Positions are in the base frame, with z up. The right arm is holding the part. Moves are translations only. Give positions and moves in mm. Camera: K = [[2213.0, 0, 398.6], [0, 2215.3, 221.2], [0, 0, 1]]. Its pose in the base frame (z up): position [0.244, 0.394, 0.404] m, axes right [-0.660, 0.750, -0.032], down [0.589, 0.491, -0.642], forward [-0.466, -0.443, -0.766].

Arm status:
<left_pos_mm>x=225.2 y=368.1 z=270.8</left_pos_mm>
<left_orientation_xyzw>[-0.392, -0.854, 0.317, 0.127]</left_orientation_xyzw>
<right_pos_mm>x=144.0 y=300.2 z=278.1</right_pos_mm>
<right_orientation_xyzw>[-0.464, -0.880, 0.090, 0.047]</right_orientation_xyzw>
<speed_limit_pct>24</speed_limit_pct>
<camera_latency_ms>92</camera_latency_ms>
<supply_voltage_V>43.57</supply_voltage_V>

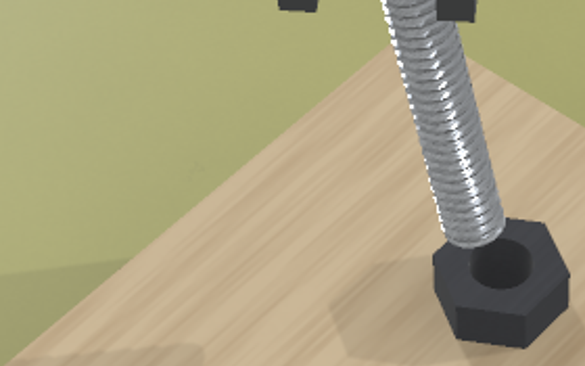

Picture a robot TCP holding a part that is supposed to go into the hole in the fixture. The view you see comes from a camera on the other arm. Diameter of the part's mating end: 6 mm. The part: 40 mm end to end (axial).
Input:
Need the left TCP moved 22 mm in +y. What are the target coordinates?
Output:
x=225.2 y=390.1 z=270.8
